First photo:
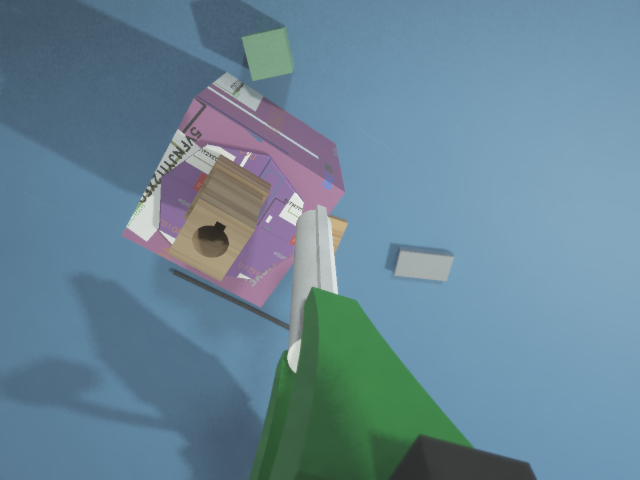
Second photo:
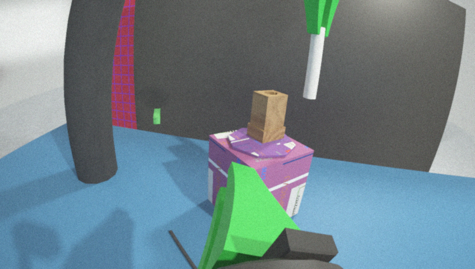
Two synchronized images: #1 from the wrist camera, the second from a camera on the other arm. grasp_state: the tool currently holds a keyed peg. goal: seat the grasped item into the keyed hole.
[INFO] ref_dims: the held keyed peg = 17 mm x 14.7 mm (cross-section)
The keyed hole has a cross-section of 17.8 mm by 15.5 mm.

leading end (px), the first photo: (313, 226)
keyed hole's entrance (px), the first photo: (210, 241)
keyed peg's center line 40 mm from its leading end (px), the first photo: (314, 276)
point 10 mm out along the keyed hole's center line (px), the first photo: (205, 253)
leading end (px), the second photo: (309, 97)
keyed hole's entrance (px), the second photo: (270, 93)
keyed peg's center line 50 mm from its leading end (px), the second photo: (315, 54)
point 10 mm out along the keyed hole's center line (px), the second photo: (271, 84)
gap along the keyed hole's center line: 1.4 mm
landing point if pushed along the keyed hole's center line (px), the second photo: (309, 98)
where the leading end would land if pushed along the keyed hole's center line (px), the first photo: (313, 224)
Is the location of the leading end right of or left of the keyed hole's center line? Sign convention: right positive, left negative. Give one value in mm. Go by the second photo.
44.4
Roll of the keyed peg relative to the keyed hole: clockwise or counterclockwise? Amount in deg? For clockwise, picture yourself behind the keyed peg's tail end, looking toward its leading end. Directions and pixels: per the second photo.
counterclockwise, 13 degrees
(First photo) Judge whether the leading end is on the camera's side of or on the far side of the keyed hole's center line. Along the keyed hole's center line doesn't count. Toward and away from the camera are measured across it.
camera's side
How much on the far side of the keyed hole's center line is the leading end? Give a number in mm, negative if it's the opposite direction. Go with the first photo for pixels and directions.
-18.0
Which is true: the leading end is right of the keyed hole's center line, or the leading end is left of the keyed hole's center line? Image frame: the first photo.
right
